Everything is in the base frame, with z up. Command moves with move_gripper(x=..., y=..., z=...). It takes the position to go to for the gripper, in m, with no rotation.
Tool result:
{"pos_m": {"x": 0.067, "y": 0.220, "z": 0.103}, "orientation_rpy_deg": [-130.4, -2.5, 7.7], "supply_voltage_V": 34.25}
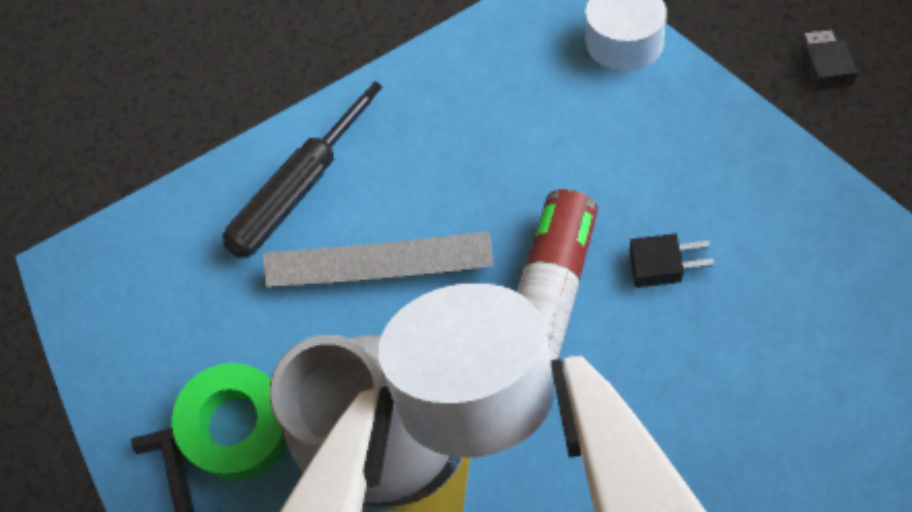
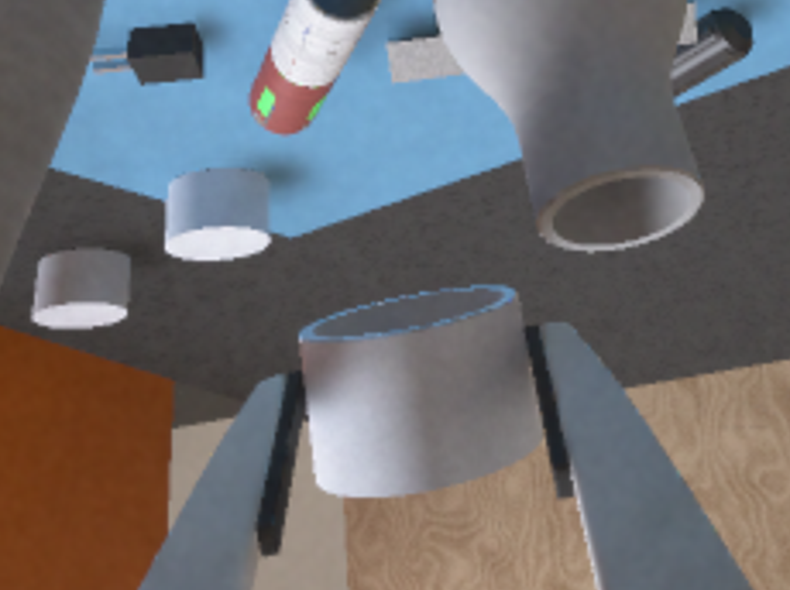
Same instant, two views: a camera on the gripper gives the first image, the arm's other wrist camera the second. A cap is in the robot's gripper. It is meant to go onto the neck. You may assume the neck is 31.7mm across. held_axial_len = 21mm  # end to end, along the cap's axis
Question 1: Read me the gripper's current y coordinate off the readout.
0.220
